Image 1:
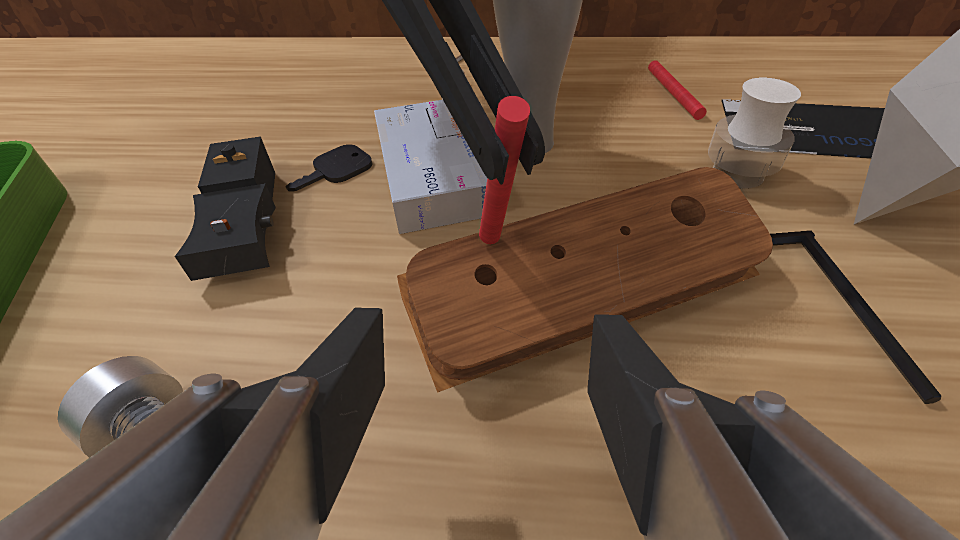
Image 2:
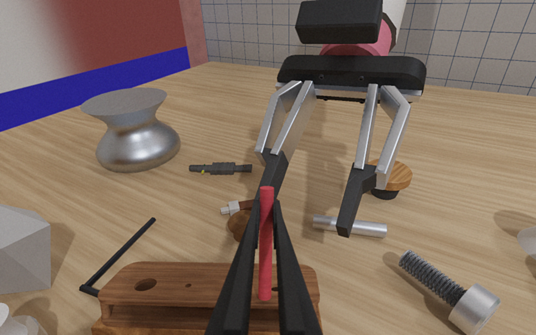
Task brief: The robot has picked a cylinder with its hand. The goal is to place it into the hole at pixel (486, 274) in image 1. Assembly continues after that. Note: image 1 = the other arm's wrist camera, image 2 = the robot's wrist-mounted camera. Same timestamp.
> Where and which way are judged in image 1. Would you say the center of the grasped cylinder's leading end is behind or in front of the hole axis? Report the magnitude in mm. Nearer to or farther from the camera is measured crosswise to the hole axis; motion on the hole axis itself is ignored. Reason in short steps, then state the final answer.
Image 1: tip at [489, 234], hole at [486, 274]
Image 2: tip at [264, 296], hole at [276, 287]
Let g be the gap along the axis, d the offset away from image 1's camera, and s the offset to the right in image 1
s ≈ -2.0 mm
In image 1 it looks 14.5 mm out along the axis: 0.42 g + 0.91 d + 0.01 s = 14.5
In image 2 it looks -5.0 mm out along the axis: 0.82 g - 0.46 d + 0.33 s = -5.0
Solving: g = 2.9 mm, d = 14.6 mm
=> behind, 14.6 mm
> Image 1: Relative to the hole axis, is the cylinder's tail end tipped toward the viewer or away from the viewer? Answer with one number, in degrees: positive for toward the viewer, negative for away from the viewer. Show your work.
If it were straight, the cylinder would be seen about 30° from end-on
It's seen about 27° from end-on
Its tail end leans 30 - 27 = 3° toward the viewer, so its tip points away from the viewer
=> 3
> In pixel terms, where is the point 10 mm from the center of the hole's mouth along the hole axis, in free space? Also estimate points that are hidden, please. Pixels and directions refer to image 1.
[489, 262]
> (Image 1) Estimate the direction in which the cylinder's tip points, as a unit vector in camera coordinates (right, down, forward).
[-0.07, 0.38, 0.92]
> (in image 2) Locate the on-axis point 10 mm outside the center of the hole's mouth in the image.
[275, 273]
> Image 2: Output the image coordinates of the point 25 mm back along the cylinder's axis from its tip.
[265, 257]
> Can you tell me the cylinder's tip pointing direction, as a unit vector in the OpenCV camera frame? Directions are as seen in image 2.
[-0.02, 0.98, 0.18]
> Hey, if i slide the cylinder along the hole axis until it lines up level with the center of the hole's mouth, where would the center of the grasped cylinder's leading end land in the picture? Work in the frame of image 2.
[264, 300]
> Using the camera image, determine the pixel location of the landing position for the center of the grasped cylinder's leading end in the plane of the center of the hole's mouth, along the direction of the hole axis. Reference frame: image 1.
[488, 238]
